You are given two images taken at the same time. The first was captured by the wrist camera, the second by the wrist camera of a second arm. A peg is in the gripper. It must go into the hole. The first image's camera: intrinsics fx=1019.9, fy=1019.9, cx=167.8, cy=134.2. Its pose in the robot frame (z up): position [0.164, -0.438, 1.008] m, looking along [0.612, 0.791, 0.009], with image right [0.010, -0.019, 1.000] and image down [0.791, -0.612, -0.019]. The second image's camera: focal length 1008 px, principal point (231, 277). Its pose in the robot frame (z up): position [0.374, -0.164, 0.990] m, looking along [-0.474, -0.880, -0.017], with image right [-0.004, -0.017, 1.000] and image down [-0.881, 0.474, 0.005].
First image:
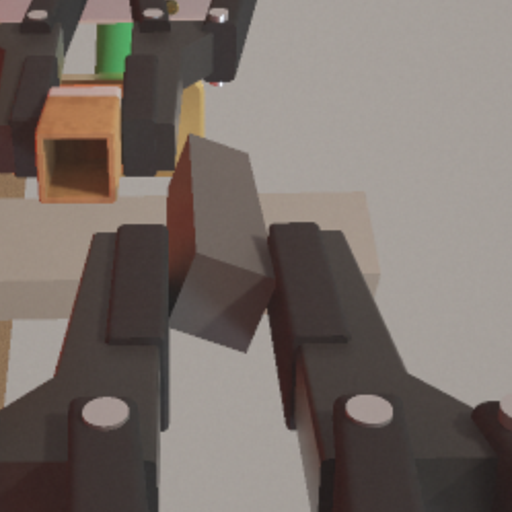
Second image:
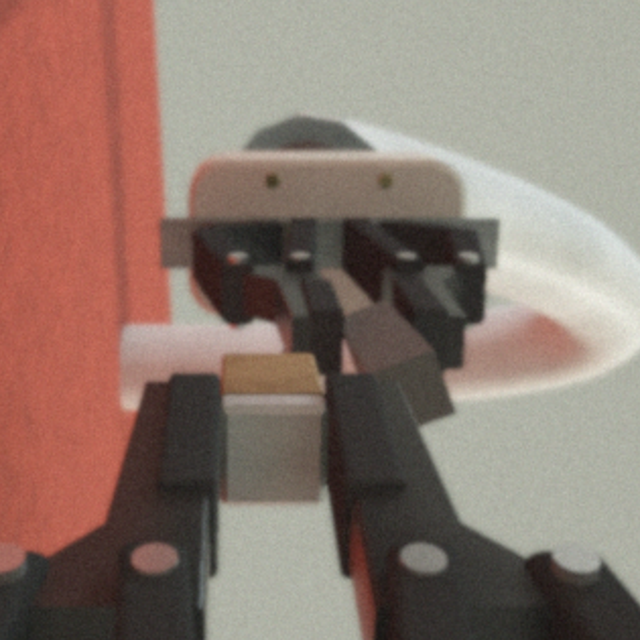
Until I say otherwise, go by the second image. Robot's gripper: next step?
Tilt the peg's rear end 4.9° towards the camera, pivoting on its tip. Turn it 20.9° counterclockwise, as seen from its rear end. Move the peg 22.3 mm left and 8.0 mm towards the camera. Then guide it straight in.
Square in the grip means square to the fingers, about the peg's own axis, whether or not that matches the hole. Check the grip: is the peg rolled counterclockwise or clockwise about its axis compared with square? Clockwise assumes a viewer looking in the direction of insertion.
Clockwise
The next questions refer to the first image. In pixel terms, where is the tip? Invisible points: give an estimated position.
(207, 171)
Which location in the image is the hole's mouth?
(76, 168)
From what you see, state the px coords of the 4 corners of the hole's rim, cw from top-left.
(42, 139), (107, 138), (109, 196), (46, 197)
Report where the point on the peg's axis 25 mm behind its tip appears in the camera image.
(213, 224)
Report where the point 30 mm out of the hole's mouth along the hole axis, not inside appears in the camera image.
(59, 248)
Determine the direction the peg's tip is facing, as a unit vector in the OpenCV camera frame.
[0.00, -0.29, 0.96]
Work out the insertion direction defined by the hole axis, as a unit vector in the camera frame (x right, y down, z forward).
[0.00, -0.38, 0.93]
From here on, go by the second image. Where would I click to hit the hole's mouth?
(267, 396)
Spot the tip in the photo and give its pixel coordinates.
(412, 393)
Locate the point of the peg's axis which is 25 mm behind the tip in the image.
(389, 360)
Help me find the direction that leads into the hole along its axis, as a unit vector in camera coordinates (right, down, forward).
[0.00, 0.22, -0.98]
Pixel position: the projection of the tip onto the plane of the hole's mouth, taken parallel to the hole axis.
(416, 401)
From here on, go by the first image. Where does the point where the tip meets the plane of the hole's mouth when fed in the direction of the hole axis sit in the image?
(206, 163)
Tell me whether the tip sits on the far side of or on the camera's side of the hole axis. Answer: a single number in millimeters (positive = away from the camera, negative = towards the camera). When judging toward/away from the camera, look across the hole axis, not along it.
-2.7
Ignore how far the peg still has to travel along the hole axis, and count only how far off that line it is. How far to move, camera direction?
2.7 mm away from the camera.
